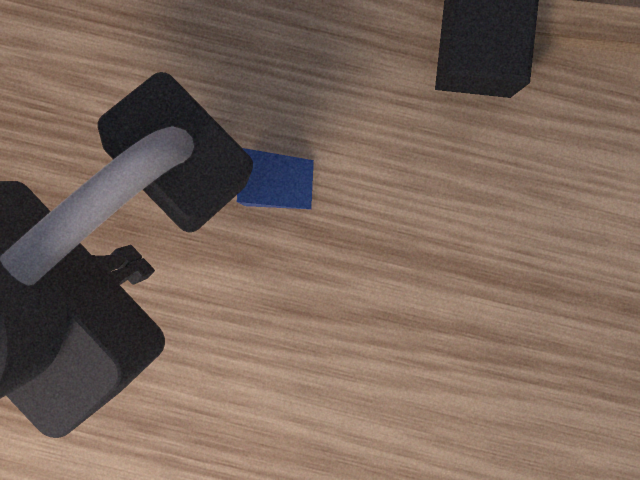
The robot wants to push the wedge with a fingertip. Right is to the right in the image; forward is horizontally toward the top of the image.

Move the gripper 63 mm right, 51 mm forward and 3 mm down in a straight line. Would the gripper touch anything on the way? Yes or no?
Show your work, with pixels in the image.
Path of the gripper's tip: (138, 261) to (251, 172)
Height above the table: 63 mm to 61 mm
Nothing is in the way.
Answer: No
